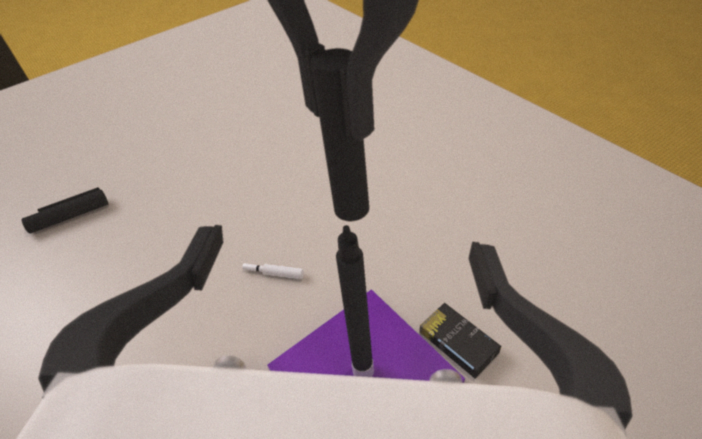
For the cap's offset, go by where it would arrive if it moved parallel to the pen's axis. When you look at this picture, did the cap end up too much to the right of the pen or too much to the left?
right
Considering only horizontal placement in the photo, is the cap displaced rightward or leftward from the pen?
It's displaced rightward.
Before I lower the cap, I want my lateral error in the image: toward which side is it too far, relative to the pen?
The right.
